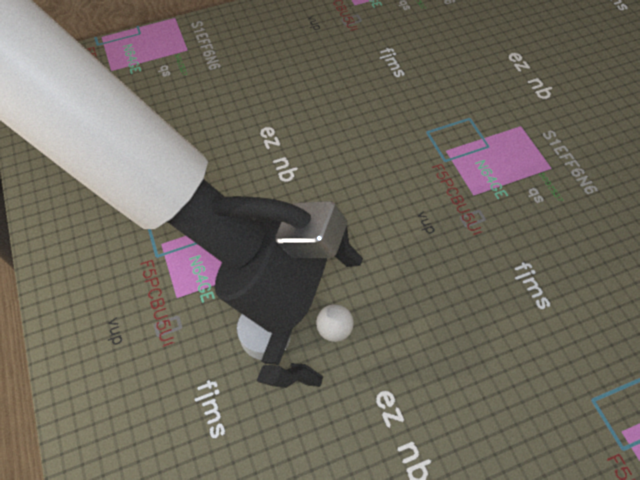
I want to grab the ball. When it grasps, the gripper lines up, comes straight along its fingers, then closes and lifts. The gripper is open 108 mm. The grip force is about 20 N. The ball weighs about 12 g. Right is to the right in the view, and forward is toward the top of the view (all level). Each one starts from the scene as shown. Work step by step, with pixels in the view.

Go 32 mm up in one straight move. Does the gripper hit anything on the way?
Path of the gripper's tip: (336, 318) to (336, 304)
Height above the table: 25 mm to 57 mm
Nothing is in the way.
Answer: No.

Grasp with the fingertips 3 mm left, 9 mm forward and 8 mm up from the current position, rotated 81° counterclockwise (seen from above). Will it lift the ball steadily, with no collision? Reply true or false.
Open fingertips: (279, 280) and (389, 332)
Their height above the table: 33 mm
Way in: clear.
The fingers overlap it by 7 mm from their tips.
They meet a corner or a slope.
That's too steep for friction to hold.
Answer: false

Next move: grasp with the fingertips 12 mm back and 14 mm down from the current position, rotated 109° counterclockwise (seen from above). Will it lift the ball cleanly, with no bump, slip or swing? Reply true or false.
Open fingertips: (275, 337) and (395, 336)
Their height above the table: 11 mm
Way in: a finger hits the cylinder at (263, 352).
Answer: false
